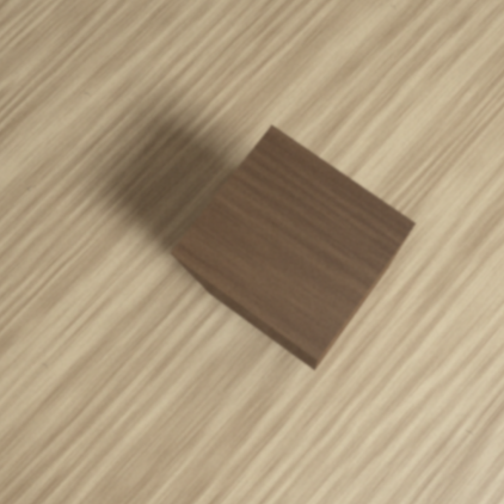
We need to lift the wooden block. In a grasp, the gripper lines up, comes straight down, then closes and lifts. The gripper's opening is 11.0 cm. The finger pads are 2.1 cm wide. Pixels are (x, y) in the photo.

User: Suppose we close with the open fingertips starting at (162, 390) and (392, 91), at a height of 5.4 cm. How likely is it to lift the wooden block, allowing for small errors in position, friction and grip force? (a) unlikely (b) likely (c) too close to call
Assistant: b
